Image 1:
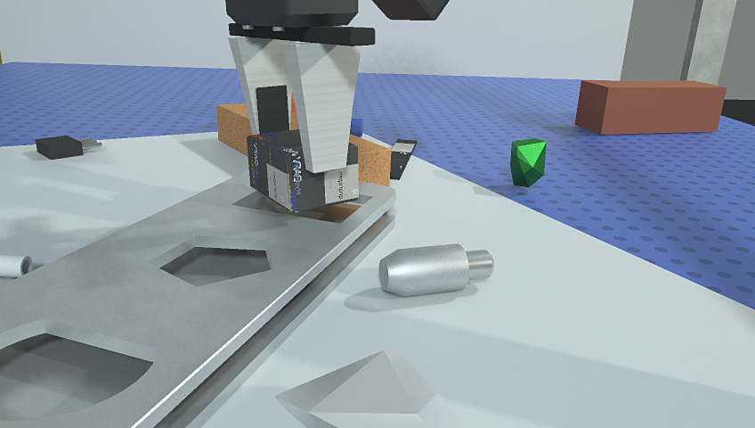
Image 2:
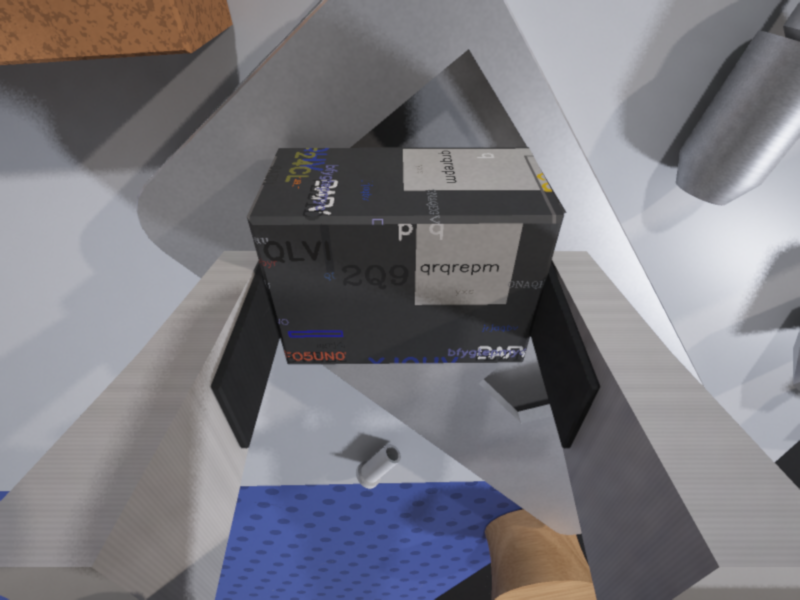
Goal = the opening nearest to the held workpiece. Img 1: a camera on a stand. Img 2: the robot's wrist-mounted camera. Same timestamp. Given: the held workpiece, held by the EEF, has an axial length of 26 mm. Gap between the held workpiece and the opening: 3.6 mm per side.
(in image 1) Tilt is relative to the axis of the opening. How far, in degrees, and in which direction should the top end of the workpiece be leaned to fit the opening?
2.8° to the right
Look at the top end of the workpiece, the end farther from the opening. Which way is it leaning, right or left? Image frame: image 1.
Left
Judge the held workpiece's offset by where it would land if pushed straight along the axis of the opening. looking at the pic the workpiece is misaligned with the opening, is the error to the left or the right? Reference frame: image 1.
to the left
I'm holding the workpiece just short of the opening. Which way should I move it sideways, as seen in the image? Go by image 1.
Right.
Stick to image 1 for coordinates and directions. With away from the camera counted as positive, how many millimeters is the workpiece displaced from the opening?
2 mm
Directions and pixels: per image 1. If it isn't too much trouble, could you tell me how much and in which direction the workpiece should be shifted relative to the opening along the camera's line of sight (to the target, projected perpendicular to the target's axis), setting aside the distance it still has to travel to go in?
2 mm toward the camera
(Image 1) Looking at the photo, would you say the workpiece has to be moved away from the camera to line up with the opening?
No
